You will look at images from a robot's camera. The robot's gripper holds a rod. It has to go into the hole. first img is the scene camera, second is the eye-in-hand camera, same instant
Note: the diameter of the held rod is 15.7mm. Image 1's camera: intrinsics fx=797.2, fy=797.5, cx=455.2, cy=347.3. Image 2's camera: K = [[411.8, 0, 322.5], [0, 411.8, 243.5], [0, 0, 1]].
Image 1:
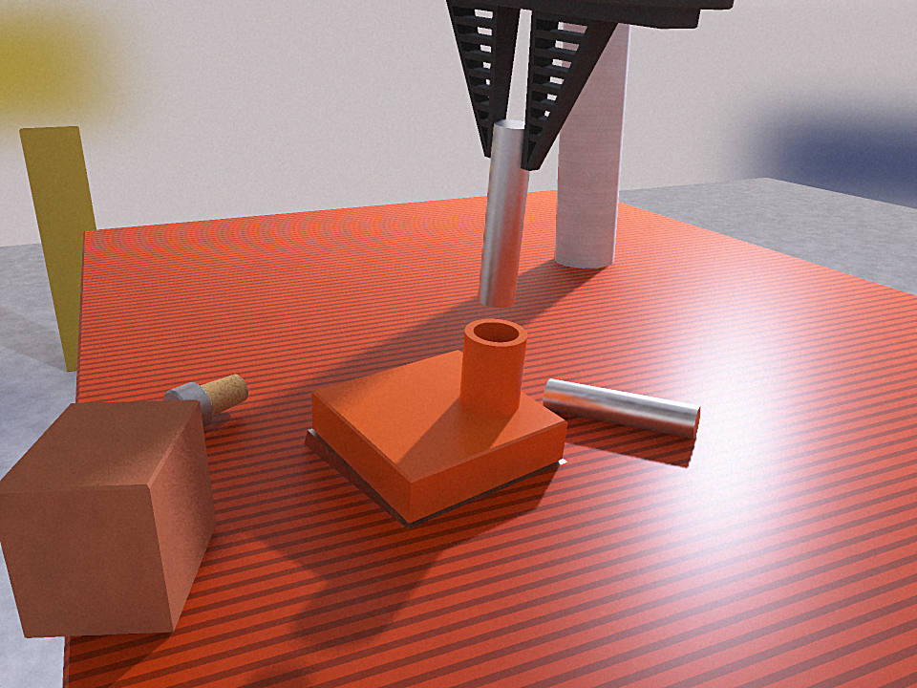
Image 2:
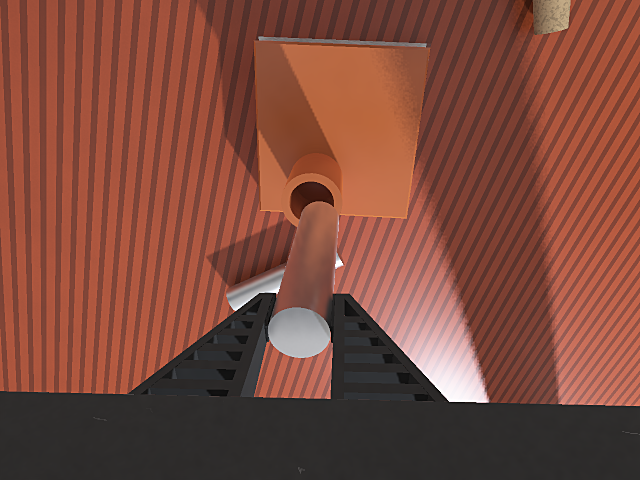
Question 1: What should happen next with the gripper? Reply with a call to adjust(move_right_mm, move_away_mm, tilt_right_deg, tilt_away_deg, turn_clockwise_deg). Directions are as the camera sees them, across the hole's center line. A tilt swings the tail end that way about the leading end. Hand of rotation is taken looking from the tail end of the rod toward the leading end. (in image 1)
adjust(1.3, -4.6, -1, 1, 0)
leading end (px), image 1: (496, 299)
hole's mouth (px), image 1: (496, 332)
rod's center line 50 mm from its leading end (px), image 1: (508, 182)
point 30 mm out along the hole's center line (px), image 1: (502, 265)
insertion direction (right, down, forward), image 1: [-0.06, 0.89, 0.45]
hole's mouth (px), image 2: (311, 203)
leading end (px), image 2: (319, 219)
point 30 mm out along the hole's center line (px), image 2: (305, 232)
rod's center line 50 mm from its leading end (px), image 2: (307, 285)
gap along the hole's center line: 1.26 cm
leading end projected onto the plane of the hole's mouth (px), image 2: (321, 208)
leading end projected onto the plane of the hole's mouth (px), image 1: (493, 327)

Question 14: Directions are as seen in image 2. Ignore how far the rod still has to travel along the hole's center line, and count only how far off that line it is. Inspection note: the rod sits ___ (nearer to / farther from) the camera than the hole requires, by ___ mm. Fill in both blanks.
Farther from, 1.5 mm
